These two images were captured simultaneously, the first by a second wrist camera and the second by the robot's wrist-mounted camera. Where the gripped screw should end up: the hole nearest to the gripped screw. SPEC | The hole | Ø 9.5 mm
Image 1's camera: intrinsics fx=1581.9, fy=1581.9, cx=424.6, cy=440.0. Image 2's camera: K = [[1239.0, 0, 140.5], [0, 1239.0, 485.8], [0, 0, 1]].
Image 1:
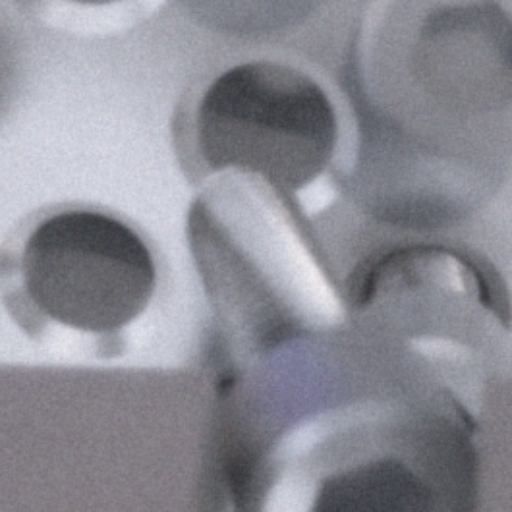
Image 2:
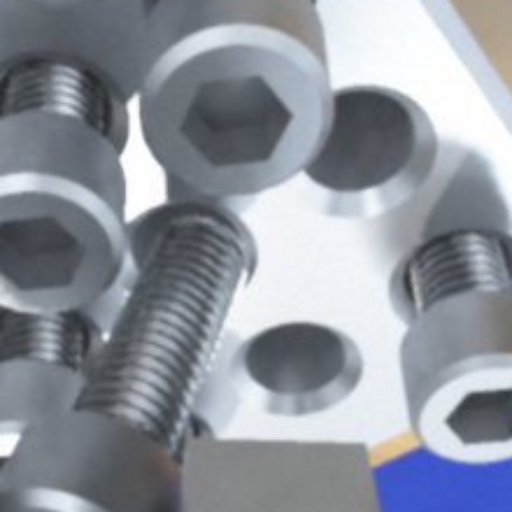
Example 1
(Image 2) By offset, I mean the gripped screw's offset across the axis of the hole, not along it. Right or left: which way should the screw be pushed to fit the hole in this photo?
It should be pushed to the left.

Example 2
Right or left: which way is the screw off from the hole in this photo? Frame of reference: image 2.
It's off to the right.

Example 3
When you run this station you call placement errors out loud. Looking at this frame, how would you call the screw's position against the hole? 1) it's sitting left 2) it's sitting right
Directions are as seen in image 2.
2

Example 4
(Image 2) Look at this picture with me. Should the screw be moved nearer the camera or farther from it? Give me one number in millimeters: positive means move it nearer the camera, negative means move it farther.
-3.8 mm

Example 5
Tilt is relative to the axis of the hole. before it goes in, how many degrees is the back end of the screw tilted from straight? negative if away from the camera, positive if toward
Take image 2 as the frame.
+3°

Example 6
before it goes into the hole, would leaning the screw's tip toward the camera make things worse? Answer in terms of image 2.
no

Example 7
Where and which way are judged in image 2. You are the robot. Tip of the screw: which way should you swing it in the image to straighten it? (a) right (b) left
b

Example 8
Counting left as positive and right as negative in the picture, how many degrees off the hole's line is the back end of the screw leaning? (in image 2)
16°
